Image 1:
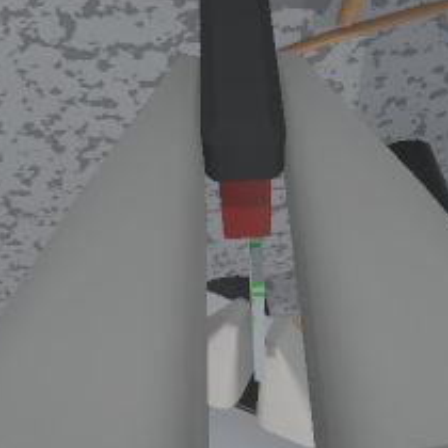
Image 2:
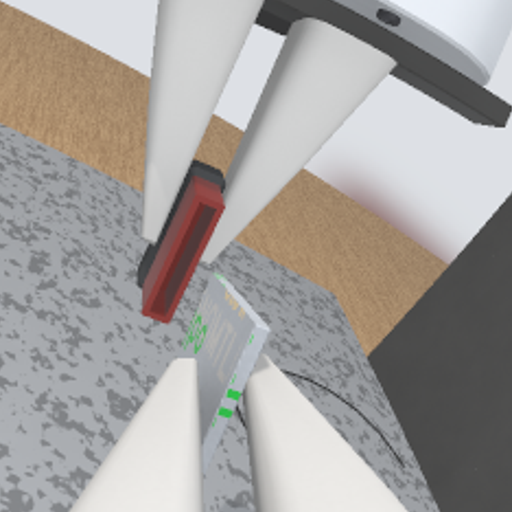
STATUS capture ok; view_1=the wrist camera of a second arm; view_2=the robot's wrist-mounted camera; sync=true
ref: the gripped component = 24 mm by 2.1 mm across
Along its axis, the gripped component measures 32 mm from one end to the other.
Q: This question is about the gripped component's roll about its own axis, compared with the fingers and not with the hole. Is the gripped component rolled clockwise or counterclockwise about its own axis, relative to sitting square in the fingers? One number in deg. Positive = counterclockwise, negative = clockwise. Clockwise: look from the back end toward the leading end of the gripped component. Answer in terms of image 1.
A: -27
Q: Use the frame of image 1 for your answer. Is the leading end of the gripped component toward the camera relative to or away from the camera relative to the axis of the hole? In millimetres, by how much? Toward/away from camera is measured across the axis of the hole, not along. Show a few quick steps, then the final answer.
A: Image 1: leading end at (254, 234), hole at (242, 156)
Image 2: leading end at (190, 340), hole at (181, 261)
Let g be the gap along the axis, d the offset away from image 1's camera, and s the offset to the right in image 1
s ≈ 1.7 mm
In image 1 it looks 14.4 mm out along the axis: 0.61 g - 0.79 d + 0.01 s = 14.4
In image 2 it looks 13.1 mm out along the axis: 0.39 g + 0.83 d + 0.4 s = 13.1
Solving: g = 26.7 mm, d = 2.4 mm
Answer: 2.4 mm away
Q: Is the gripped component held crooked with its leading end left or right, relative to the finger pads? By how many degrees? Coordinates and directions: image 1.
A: 8 degrees left
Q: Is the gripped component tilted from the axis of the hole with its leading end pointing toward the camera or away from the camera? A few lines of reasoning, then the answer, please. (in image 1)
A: Leading end at (254, 234)
30 mm back along its center line: (257, 329)
If it were straight, that would be at (255, 302)
The difference has a component of 28.6 px toward the camera
At about 4.11 px/mm, that's 28.6 / 4.11 = 7.0 mm
Its back end leans asin(7.0 / 30) = 13° that way, so its leading end points away from the camera
Answer: away
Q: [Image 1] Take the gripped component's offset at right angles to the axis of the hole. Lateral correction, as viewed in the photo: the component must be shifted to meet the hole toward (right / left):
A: Left
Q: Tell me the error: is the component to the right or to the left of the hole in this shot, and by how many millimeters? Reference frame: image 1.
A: To the right, 1.7 millimeters
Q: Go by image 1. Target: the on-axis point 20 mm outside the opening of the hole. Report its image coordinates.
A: (245, 226)
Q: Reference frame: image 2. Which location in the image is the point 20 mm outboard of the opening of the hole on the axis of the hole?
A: (185, 306)
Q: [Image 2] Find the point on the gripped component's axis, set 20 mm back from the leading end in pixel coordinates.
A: (208, 381)
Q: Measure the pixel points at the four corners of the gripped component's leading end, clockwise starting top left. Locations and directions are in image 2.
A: (212, 271), (224, 276), (169, 405), (157, 401)
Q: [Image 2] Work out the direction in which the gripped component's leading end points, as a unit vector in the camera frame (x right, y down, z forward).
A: [-0.11, -0.31, 0.94]
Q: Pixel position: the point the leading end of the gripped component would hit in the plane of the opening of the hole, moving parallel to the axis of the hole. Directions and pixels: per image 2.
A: (185, 275)
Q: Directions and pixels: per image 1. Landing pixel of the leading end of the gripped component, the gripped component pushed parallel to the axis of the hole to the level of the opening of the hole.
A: (253, 142)
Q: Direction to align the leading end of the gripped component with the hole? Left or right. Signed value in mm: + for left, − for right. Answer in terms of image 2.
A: 0.4
